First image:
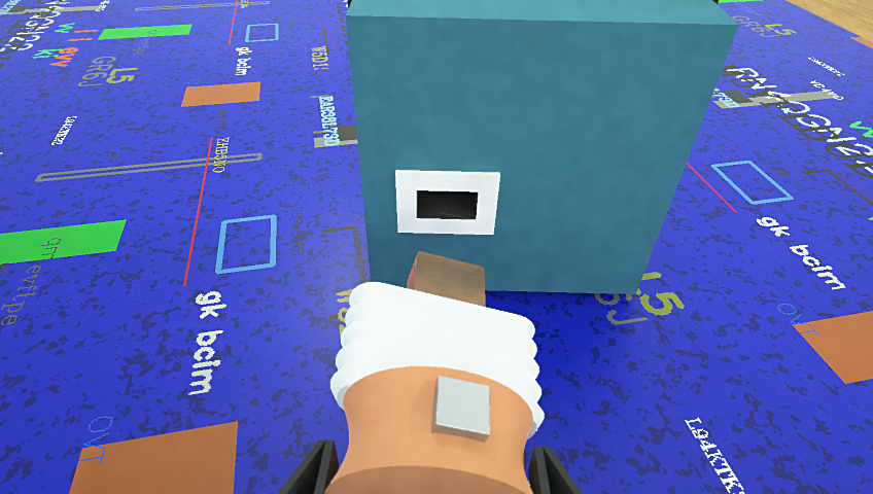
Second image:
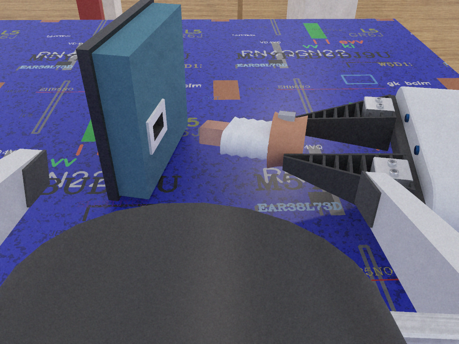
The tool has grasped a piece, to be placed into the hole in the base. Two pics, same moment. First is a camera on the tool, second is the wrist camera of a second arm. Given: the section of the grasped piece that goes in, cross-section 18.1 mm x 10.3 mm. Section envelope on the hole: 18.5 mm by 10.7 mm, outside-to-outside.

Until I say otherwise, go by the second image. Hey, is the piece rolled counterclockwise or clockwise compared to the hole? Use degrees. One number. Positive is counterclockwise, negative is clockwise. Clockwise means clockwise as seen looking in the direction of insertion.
-15
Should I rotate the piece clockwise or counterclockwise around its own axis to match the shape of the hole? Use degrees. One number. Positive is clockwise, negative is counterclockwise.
-15
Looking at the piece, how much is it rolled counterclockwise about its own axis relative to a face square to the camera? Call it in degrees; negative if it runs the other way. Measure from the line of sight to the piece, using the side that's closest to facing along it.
17
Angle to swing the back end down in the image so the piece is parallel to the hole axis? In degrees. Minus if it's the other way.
-1
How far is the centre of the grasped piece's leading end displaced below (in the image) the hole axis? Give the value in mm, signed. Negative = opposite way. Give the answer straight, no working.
0.2
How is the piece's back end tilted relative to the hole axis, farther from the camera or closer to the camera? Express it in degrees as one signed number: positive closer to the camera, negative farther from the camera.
1
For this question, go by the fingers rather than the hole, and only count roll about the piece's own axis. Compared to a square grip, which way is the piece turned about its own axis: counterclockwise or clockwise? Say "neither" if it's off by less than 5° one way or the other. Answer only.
Clockwise
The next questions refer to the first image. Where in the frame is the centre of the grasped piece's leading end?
[445, 271]
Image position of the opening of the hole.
[446, 205]
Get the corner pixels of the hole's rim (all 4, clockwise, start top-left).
[416, 190], [478, 191], [476, 219], [416, 218]
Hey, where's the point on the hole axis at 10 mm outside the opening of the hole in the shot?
[446, 226]
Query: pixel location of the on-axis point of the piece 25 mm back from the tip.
[441, 347]
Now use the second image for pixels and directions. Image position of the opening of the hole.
[158, 126]
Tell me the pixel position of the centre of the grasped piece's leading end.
[203, 131]
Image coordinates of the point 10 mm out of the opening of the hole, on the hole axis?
[174, 127]
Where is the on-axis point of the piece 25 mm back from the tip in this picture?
[243, 136]
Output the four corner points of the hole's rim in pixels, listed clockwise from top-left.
[162, 111], [163, 126], [154, 141], [152, 126]
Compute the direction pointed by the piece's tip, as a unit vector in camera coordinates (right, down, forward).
[-0.98, -0.14, 0.16]
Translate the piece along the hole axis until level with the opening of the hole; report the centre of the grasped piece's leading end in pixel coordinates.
[158, 126]
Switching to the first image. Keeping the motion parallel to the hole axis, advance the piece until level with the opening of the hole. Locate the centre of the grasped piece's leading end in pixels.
[446, 205]
